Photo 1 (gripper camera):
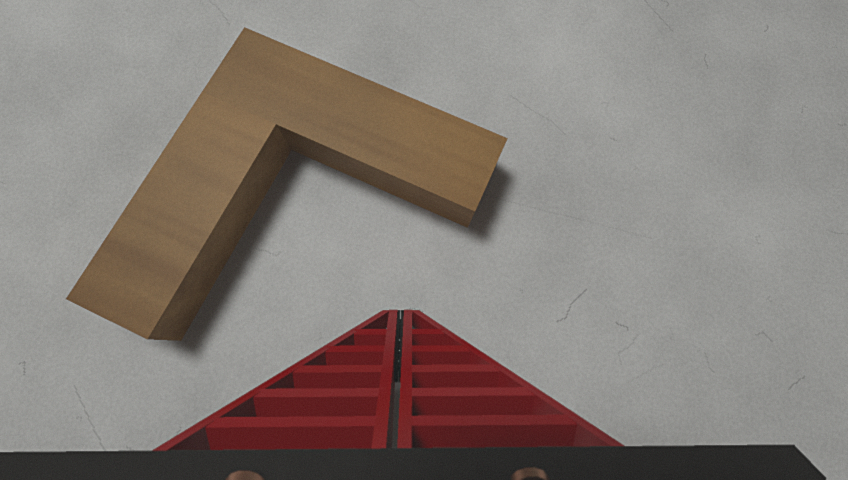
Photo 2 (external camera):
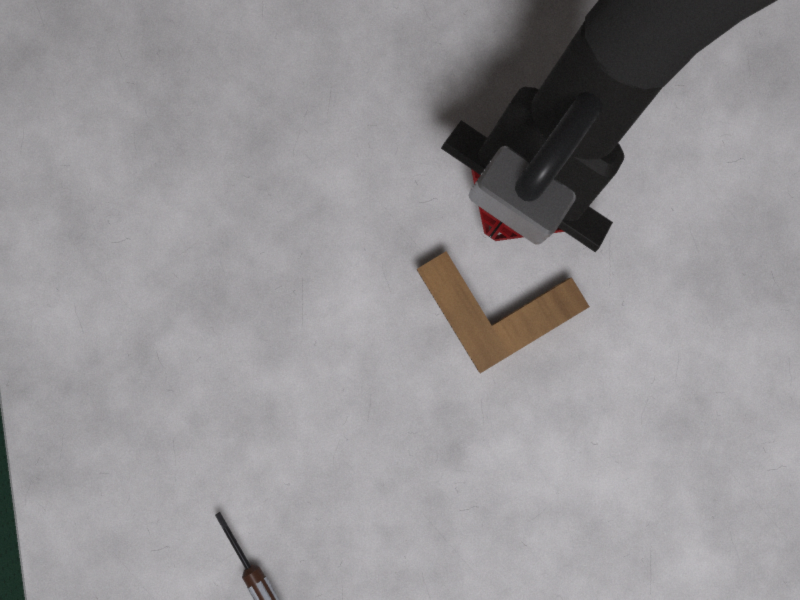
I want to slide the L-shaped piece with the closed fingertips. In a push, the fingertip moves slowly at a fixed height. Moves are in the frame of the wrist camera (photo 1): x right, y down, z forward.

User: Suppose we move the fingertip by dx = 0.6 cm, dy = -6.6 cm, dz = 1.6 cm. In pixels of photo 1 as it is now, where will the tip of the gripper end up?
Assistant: (424, 70)

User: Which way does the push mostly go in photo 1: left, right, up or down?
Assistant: up

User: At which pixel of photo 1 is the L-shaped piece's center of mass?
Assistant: (288, 165)

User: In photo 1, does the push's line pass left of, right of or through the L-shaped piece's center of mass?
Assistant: Right of it

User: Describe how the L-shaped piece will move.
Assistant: It slides, and turns counterclockwise by about 40° (seen from above).
